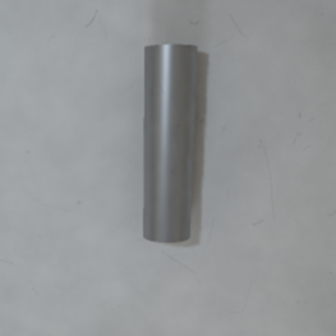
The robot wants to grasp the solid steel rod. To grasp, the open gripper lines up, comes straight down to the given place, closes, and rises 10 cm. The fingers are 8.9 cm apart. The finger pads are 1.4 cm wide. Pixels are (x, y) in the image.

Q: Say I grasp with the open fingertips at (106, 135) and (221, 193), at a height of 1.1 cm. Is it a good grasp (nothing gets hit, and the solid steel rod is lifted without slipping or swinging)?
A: No
